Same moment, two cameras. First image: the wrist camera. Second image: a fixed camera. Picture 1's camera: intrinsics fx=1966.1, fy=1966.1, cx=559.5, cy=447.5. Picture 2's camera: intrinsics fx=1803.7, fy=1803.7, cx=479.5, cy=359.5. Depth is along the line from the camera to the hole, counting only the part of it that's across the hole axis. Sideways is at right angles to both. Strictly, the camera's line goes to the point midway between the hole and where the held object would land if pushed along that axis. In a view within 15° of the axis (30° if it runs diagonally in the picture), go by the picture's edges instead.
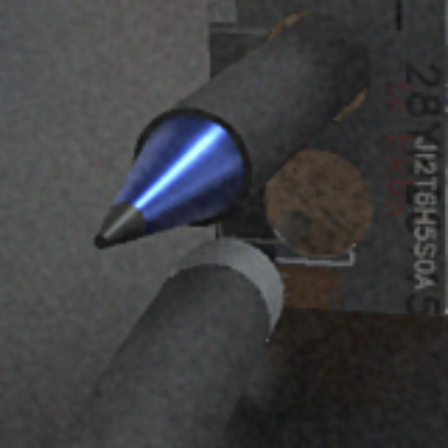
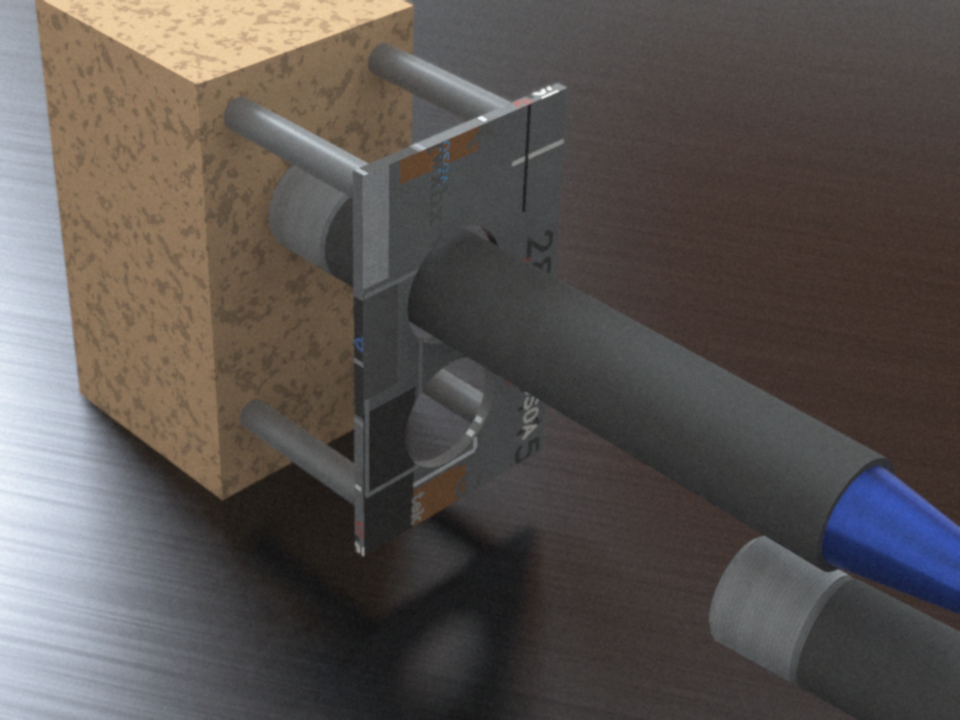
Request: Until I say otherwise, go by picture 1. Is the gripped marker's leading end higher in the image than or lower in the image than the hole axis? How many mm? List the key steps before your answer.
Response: Leading end at (228, 290), hole at (317, 204)
Gap along the axis ≈ 52.8 mm
Pushed straight in, it lands at (317, 195)
Its miss has a component of 9.2 px toward the top of the picture
Scale that way ≈ 6.1 px/mm
Offset = 9.2 / 6.1 = 1.5 mm
=> 1.5 mm higher

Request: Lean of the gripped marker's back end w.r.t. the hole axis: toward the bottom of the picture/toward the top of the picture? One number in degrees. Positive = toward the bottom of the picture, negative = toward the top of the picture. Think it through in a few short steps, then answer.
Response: Leading end at (228, 290)
50 mm back along its center line: (151, 423)
If it were straight, that would be at (108, 420)
The difference has a component of 2.0 px toward the bottom of the picture
At about 8.4 px/mm, that's 2.0 / 8.4 = 0.2 mm
Its back end leans asin(0.2 / 50) = 0° that way
=> 0

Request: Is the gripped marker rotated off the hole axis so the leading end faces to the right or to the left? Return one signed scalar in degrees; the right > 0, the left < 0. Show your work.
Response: Leading end at (228, 290)
50 mm back along its center line: (151, 423)
If it were straight, that would be at (108, 420)
The difference has a component of 41.8 px to the right
At about 8.68 px/mm, that's 41.8 / 8.68 = 4.8 mm
Its back end leans asin(4.8 / 50) = 6° that way, so its leading end points to the left
=> -6
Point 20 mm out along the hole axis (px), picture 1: (287, 237)
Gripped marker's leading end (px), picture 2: (738, 585)
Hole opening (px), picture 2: (450, 412)
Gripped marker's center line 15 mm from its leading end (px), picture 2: (840, 639)
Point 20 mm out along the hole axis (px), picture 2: (551, 476)
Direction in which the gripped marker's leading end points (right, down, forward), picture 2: [-0.77, -0.39, 0.51]
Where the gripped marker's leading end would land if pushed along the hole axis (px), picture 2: (450, 404)

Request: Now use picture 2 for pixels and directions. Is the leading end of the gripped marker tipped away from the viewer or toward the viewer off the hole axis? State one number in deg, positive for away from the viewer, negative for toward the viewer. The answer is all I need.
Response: -4
